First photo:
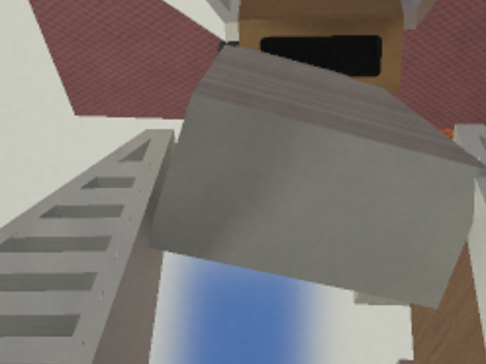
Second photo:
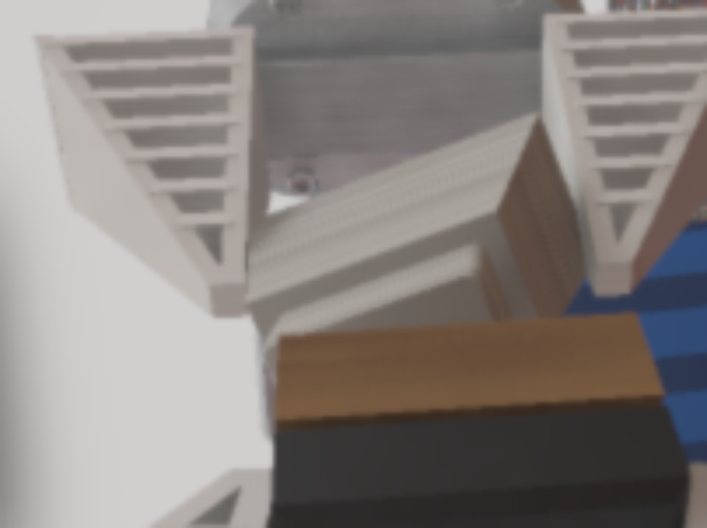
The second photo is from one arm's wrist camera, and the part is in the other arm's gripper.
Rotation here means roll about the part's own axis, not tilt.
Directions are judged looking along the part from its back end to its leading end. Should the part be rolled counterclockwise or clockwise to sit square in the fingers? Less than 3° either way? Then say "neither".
Counterclockwise

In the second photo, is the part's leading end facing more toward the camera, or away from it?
Toward

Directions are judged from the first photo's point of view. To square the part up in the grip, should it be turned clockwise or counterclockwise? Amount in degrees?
19° counterclockwise

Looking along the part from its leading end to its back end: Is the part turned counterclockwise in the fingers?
Yes

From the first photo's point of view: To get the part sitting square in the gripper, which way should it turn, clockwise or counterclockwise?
Counterclockwise

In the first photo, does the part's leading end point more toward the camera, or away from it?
Away
